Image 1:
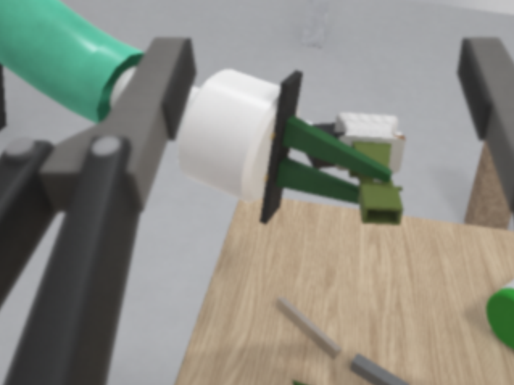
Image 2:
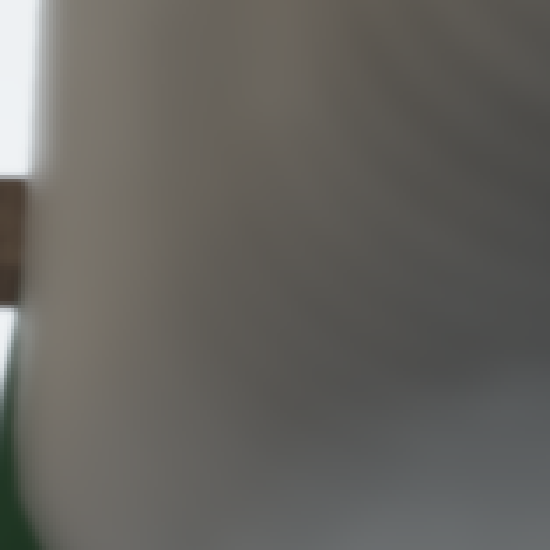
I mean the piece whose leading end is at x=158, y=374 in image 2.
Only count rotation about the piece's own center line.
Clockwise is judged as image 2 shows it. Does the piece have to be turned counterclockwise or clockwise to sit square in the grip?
counterclockwise
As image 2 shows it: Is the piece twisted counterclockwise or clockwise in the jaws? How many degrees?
4° clockwise
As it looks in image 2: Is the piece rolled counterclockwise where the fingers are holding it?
no
